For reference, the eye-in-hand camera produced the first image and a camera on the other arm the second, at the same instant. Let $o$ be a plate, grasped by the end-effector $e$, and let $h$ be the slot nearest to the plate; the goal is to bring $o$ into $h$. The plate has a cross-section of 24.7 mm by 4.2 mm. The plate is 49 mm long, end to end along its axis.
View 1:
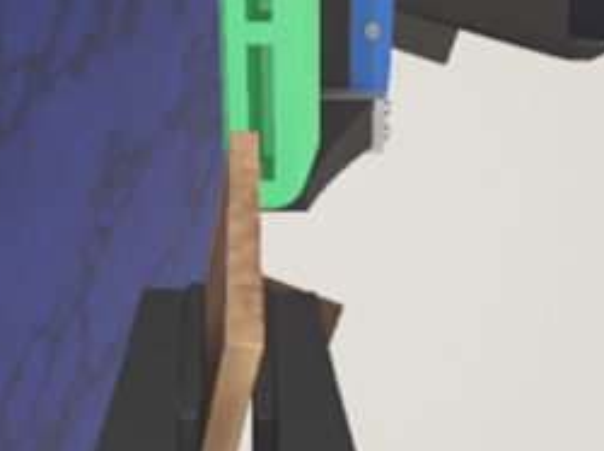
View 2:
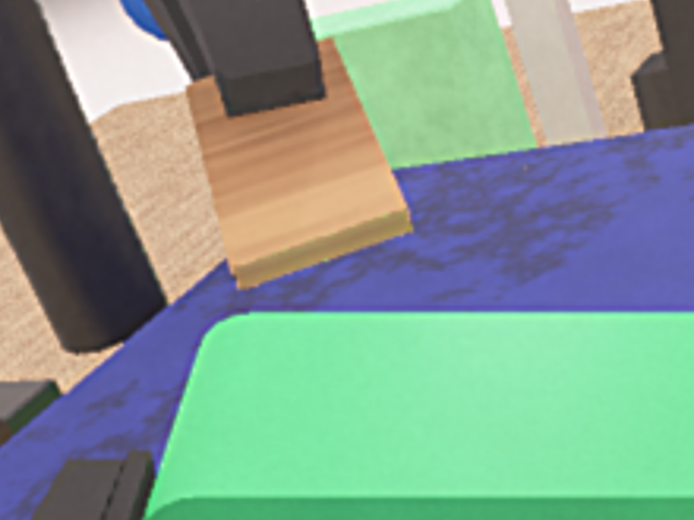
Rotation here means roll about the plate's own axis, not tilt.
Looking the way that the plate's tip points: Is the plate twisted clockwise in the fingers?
yes

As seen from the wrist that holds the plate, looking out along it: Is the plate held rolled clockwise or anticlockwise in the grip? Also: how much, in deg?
clockwise, 8.3°
